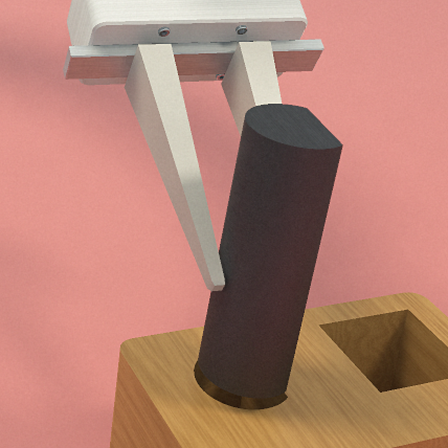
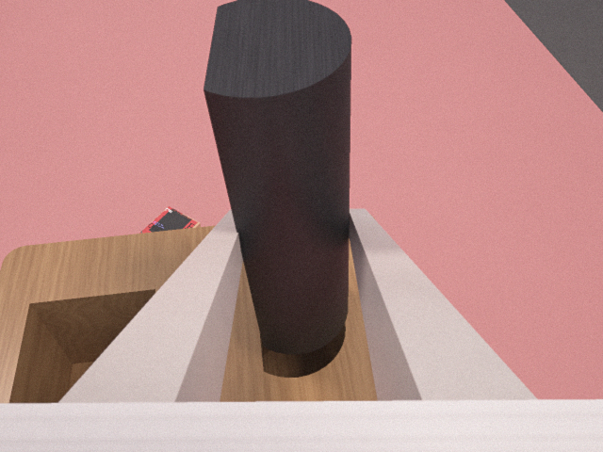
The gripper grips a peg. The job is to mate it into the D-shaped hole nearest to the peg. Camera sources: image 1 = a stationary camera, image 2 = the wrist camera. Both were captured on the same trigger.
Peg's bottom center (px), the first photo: (245, 367)
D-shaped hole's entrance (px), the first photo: (242, 377)
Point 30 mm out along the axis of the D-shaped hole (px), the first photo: (252, 313)
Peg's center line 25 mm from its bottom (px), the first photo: (257, 313)
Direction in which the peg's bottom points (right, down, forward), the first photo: [-0.12, 0.92, 0.37]
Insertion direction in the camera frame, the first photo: [-0.07, 0.92, 0.39]
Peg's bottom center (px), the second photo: (294, 305)
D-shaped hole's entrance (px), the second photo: (291, 326)
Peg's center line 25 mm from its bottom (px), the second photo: (289, 264)
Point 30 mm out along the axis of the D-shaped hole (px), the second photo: (289, 278)
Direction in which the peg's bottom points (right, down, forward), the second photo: [0.06, 0.64, 0.77]
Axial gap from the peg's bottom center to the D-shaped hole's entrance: 8 mm
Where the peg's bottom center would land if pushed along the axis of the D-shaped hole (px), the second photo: (295, 317)
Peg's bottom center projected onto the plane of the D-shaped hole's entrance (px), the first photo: (243, 383)
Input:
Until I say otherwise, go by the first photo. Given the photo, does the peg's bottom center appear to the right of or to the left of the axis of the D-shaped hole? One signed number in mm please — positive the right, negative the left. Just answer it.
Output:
0
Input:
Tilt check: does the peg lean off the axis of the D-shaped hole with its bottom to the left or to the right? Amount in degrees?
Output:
3 deg left
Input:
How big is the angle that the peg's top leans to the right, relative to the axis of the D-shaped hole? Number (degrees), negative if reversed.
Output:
3
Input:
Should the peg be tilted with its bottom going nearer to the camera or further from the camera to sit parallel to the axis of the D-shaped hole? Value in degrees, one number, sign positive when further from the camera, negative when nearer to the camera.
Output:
2
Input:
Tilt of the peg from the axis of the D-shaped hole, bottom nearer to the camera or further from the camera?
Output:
Nearer
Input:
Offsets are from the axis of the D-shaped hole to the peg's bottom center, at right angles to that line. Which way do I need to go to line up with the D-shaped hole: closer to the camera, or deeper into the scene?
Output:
Deeper into the scene.
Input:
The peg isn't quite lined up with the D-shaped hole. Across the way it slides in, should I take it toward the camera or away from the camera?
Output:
away
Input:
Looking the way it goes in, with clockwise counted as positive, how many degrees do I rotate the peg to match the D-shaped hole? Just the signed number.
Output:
-7
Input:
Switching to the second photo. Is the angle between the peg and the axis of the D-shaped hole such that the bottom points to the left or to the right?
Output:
Right
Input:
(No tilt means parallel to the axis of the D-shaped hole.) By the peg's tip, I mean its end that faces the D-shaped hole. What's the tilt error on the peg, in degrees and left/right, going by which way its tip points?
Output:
3° right
